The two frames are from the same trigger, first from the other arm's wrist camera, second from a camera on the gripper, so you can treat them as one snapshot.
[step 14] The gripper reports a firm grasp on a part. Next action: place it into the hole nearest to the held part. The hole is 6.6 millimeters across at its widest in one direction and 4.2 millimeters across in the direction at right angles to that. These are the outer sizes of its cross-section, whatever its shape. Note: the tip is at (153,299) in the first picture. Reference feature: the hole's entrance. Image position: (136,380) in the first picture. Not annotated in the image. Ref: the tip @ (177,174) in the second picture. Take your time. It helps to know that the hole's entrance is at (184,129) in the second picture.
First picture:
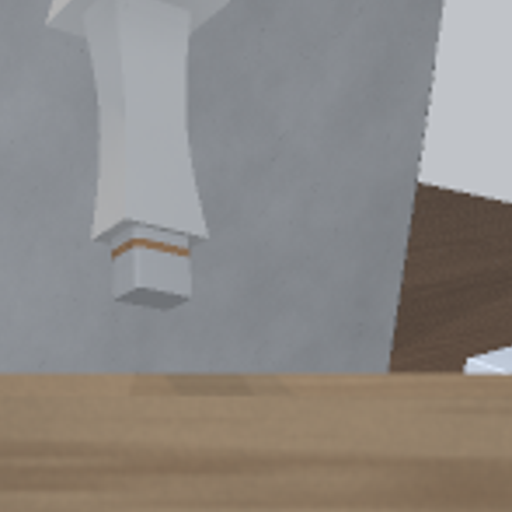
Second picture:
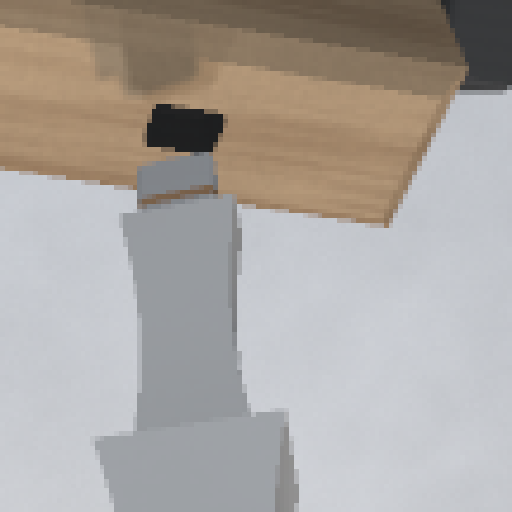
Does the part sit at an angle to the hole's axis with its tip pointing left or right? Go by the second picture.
right
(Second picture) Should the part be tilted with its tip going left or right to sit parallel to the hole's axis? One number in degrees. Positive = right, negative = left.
-5
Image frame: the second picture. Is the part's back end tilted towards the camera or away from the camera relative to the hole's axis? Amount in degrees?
away, 10°
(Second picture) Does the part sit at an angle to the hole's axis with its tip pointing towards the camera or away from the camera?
towards
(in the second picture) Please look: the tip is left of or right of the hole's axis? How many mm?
left, 1.3 mm
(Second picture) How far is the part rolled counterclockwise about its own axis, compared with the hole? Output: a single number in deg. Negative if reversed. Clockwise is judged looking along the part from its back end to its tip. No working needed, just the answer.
+27
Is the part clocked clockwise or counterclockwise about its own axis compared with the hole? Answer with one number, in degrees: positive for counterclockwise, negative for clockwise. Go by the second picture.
+27
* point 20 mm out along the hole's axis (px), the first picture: (133,161)
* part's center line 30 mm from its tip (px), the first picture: (136,10)
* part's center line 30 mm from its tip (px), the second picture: (198,471)
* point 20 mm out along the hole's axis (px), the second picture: (213,273)
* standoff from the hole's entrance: 7.3 mm
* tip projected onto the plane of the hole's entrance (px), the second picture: (167,125)
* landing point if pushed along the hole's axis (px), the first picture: (154,380)
